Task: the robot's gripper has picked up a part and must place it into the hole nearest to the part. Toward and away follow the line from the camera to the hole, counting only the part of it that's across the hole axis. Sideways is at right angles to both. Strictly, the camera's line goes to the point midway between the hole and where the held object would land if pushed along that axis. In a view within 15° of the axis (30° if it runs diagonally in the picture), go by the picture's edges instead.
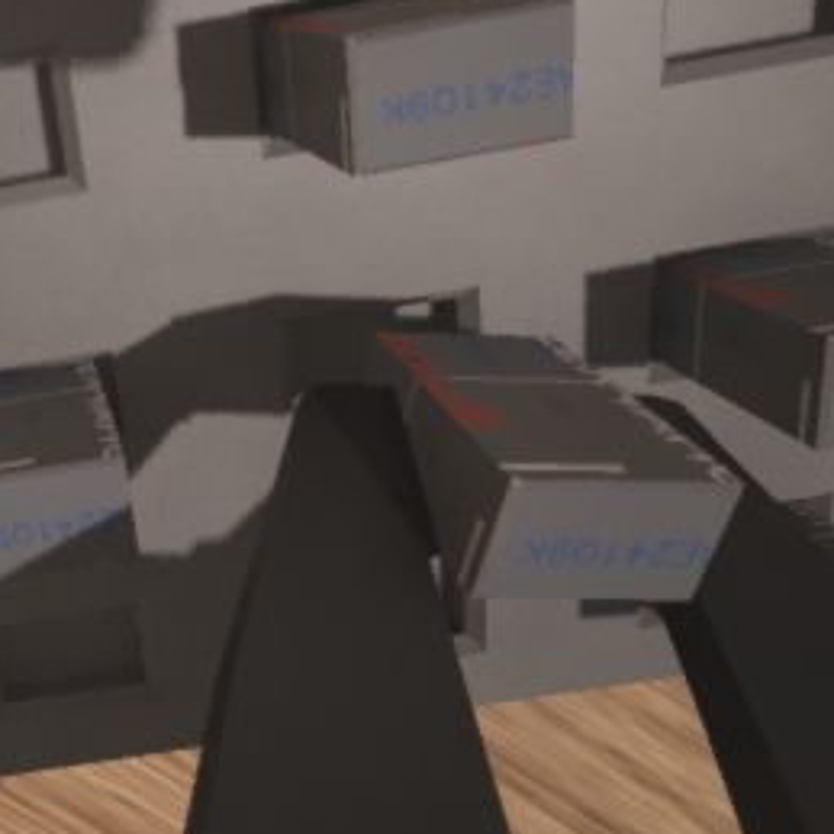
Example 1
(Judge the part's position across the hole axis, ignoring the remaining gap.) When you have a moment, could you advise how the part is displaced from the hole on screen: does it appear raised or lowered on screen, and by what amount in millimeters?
Raised, 4 mm
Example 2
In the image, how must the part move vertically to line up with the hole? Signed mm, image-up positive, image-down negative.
-4 mm
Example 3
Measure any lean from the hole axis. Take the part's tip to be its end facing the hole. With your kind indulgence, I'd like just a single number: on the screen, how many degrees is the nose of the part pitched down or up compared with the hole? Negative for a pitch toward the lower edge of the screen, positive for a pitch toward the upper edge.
+3°
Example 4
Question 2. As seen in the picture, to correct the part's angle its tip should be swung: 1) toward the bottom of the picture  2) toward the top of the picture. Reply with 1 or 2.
1
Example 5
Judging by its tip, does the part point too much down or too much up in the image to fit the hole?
up
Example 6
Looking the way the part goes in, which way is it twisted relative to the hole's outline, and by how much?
Clockwise, 13°
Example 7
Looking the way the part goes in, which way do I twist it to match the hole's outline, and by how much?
Counterclockwise, 13°
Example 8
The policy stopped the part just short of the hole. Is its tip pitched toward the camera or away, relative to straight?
Its tip is pitched toward the camera.
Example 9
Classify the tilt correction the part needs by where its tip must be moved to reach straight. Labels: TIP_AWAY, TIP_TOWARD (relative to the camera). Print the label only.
TIP_AWAY
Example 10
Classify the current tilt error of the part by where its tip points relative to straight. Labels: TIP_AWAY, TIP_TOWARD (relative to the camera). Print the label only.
TIP_TOWARD
